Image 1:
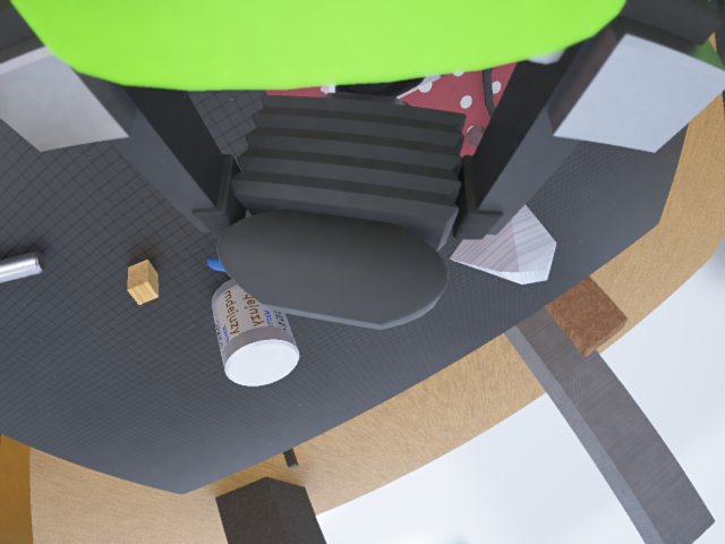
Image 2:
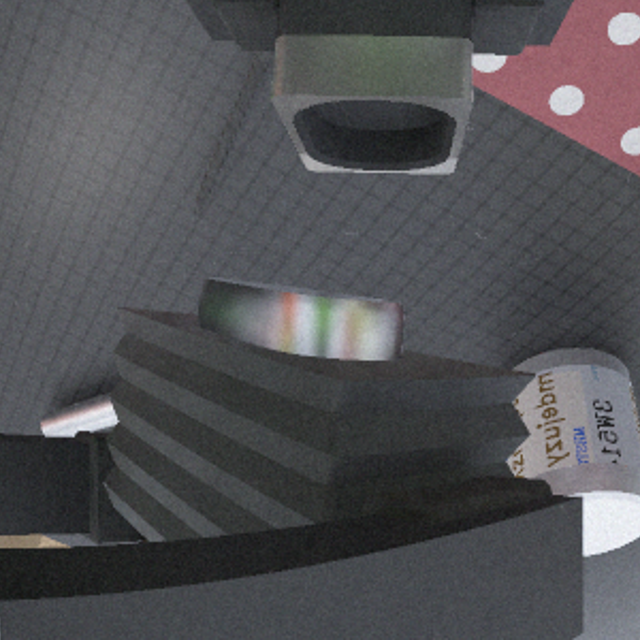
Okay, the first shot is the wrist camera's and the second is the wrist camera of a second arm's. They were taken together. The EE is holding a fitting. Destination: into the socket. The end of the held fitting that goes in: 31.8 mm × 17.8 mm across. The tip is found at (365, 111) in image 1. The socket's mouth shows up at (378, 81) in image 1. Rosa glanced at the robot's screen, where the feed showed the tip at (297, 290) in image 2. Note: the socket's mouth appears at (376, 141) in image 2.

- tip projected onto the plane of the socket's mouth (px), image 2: (305, 130)
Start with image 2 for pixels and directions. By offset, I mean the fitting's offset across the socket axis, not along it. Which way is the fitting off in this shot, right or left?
It's off to the left.
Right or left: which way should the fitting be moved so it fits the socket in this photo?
right
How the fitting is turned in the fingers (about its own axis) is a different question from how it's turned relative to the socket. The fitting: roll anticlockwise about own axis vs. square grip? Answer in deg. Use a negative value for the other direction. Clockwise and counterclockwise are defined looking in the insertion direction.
4
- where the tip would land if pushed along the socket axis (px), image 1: (368, 62)
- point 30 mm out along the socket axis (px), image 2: (370, 361)
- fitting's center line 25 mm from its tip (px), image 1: (350, 182)
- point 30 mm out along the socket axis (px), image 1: (375, 152)
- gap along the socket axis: 21 mm
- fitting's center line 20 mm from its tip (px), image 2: (282, 442)
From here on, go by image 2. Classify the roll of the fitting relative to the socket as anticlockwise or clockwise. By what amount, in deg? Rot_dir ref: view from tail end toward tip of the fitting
42 deg clockwise
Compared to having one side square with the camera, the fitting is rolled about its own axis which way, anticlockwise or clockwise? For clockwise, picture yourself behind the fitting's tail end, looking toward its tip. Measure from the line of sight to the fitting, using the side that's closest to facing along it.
clockwise
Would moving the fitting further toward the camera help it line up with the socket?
No
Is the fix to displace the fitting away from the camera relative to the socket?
Yes
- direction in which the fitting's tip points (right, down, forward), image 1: [0.18, -0.96, 0.23]
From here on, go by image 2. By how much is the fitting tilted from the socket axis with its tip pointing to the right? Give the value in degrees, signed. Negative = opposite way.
4
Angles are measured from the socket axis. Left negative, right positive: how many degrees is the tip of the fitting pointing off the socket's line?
4°
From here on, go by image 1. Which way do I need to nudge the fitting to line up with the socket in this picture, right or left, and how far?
Right, 4 mm
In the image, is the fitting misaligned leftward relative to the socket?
Yes
